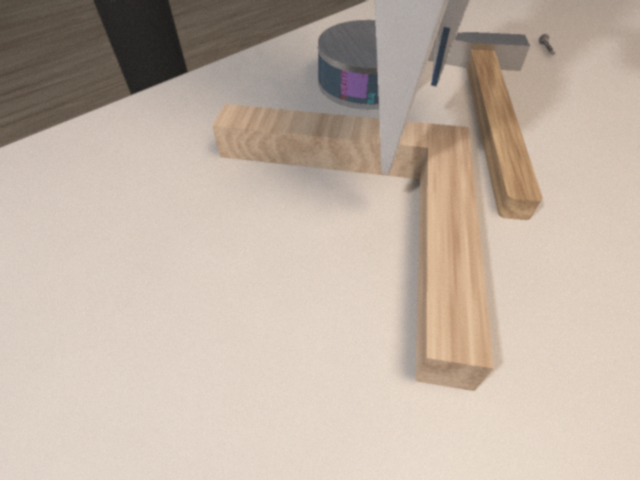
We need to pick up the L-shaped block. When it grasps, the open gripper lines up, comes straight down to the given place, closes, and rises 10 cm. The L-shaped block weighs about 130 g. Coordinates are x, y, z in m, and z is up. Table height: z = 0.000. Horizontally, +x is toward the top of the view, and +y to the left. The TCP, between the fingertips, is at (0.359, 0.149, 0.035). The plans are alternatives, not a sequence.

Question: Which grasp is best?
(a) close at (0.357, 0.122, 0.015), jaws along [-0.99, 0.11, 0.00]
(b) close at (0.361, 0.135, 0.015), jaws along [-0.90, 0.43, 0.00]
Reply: (b)

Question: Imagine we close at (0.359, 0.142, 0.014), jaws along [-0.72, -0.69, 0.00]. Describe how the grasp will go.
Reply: It slips out as the fingers close.

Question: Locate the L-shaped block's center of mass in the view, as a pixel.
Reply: (381, 185)

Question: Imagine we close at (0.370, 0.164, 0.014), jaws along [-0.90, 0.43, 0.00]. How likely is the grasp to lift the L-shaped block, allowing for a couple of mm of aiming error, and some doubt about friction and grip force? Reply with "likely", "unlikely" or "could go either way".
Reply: likely

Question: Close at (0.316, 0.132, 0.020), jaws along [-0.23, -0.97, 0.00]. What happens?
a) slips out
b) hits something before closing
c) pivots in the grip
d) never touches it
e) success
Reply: e

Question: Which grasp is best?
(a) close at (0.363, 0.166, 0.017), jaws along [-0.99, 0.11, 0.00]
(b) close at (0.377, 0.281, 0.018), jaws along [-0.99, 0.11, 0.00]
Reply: (a)

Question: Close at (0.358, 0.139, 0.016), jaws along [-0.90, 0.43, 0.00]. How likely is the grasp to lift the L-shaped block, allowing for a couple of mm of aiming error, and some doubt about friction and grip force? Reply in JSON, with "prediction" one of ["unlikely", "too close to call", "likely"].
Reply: {"prediction": "likely"}

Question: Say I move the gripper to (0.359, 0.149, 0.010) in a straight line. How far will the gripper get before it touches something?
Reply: All the way

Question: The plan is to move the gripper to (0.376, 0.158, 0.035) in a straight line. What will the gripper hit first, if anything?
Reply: Nothing
